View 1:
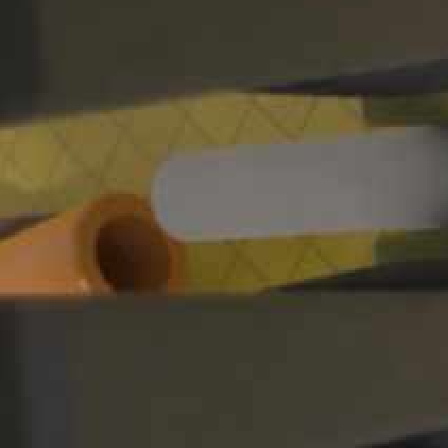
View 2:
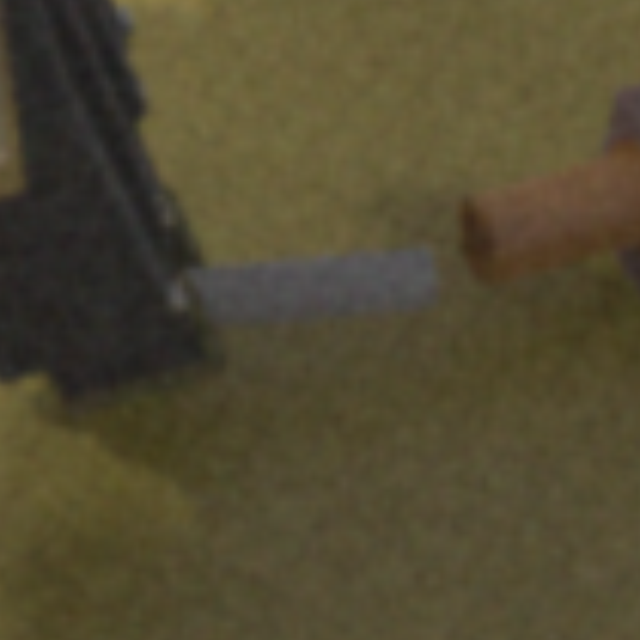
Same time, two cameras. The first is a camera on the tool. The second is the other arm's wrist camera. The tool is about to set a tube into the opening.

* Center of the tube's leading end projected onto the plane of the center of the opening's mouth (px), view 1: (128, 222)
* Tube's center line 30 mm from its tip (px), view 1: (402, 179)
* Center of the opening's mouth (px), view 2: (476, 242)
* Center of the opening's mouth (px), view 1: (133, 256)
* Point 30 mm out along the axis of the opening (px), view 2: (297, 293)
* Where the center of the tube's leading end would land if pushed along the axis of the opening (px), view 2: (487, 261)
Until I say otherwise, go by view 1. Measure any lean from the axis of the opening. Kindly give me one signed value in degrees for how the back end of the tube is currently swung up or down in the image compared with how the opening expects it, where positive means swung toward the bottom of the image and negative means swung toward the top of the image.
+12°
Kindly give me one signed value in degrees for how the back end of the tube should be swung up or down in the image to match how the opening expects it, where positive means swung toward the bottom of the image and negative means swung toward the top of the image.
-12°
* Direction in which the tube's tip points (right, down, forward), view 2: [1.00, -0.09, 0.05]
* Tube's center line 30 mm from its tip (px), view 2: (235, 295)
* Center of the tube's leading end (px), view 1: (188, 196)
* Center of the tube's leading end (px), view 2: (428, 278)
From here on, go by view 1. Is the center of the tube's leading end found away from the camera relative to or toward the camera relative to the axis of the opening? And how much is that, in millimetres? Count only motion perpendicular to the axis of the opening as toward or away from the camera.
Away, 1.3 mm
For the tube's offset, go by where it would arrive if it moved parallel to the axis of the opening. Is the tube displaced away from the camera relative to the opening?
Yes
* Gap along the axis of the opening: 9.9 mm
